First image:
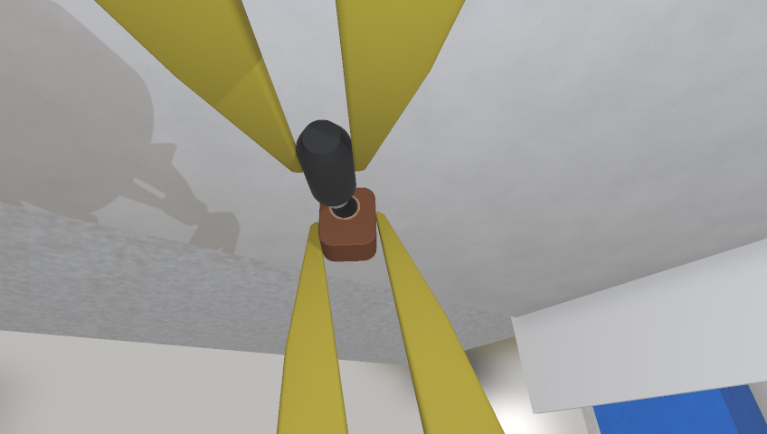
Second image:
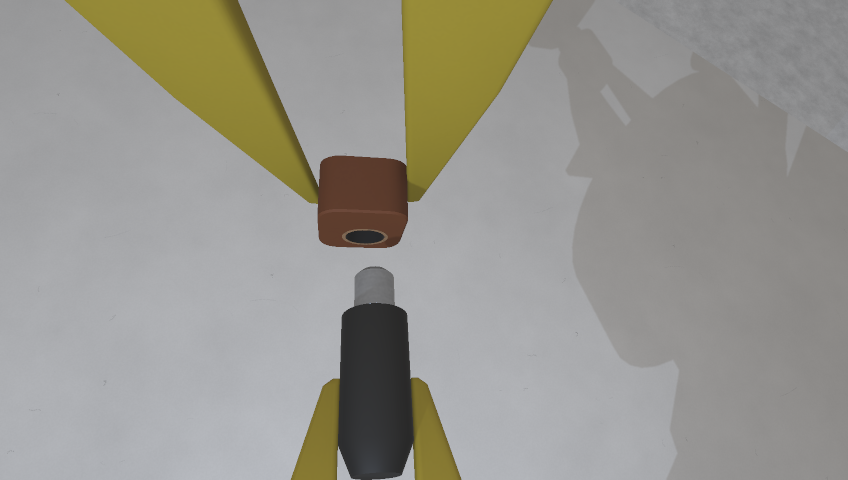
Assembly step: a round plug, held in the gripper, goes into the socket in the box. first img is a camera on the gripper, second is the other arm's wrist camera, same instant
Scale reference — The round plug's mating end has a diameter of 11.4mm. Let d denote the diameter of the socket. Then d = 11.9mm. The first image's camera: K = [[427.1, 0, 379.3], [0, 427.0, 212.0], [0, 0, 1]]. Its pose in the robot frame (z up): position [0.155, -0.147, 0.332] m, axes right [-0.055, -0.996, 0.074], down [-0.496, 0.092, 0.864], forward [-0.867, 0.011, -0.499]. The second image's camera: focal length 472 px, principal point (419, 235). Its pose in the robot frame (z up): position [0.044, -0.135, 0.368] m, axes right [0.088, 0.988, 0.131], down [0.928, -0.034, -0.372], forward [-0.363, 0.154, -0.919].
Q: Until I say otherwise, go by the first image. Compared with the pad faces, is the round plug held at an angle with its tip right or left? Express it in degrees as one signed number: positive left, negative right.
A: 0.0
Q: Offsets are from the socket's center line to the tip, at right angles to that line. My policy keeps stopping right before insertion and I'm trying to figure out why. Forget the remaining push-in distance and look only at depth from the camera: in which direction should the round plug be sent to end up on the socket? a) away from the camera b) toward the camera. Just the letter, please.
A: a
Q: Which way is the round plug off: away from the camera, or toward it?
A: toward
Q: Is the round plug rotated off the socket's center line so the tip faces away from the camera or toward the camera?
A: away
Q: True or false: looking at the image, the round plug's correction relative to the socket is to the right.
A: True
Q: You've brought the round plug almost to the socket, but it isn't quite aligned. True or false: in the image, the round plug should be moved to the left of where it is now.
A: False
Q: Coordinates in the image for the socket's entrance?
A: (344, 206)
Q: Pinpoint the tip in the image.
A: (336, 197)
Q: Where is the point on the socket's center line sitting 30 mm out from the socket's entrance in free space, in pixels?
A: (339, 165)
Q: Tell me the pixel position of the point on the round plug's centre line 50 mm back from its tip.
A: (322, 141)
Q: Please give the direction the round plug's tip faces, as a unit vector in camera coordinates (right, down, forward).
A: [-0.01, 0.31, 0.95]
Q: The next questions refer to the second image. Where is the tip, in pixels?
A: (374, 273)
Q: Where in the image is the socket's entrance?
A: (364, 237)
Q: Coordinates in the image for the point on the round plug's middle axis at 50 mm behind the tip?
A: (376, 459)
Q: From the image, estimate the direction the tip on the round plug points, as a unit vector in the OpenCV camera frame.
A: [-0.06, -0.83, 0.55]
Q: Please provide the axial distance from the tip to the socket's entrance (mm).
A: 12.2 mm
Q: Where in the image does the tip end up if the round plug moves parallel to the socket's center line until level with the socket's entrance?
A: (374, 234)
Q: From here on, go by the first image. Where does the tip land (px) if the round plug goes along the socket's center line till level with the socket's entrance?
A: (338, 211)
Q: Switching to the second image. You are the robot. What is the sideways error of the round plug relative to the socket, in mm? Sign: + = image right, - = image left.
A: +2.9 mm
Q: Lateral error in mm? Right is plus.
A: 2.9 mm
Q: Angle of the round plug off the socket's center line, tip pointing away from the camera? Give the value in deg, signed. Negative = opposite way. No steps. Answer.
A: 13.3
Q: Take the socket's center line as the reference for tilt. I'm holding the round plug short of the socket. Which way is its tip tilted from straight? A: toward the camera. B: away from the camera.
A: B
